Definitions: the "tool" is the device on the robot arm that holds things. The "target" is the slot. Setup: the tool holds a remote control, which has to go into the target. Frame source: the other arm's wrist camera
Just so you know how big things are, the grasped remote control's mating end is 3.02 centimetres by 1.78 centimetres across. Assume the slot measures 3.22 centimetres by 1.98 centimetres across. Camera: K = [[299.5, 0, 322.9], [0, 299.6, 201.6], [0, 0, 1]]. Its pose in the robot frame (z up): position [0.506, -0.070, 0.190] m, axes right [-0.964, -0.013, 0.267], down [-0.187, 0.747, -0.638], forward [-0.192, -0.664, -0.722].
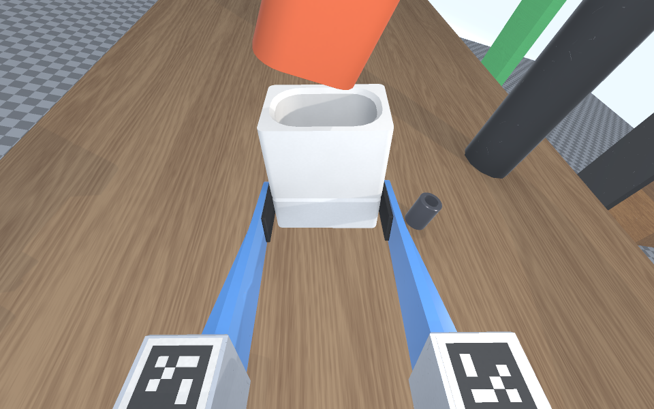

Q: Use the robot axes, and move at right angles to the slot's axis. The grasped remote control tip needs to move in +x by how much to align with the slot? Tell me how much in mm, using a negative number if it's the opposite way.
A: -5
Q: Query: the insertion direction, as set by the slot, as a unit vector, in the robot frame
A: [-0.29, 0.00, -0.96]
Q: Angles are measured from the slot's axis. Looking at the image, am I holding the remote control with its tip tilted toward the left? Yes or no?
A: Yes
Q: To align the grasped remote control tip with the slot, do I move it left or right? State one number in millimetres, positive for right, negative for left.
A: 5
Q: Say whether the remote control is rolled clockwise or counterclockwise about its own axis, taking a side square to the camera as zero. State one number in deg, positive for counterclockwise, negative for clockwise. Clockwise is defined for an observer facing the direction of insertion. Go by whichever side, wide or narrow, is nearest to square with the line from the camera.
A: 17
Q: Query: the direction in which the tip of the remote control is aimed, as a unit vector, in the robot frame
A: [0.13, -0.03, -0.99]
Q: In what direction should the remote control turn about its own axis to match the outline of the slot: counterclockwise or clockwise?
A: clockwise
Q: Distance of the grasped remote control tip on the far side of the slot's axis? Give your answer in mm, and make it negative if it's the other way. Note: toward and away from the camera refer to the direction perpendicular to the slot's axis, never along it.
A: 0
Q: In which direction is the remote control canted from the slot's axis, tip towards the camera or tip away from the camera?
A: away
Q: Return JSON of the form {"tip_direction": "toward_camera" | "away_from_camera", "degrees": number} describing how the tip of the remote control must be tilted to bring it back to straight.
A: {"tip_direction": "toward_camera", "degrees": 3}
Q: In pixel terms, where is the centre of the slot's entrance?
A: x=325, y=105
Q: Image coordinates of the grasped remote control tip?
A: x=306, y=62
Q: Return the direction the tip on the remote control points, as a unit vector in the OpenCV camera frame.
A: [-0.39, 0.58, 0.71]
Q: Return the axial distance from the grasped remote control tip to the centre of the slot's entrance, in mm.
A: 13 mm
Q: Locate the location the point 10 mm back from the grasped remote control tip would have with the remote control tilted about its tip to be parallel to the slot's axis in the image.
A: x=303, y=23
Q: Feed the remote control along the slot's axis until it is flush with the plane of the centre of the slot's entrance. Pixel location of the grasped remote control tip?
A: x=308, y=105
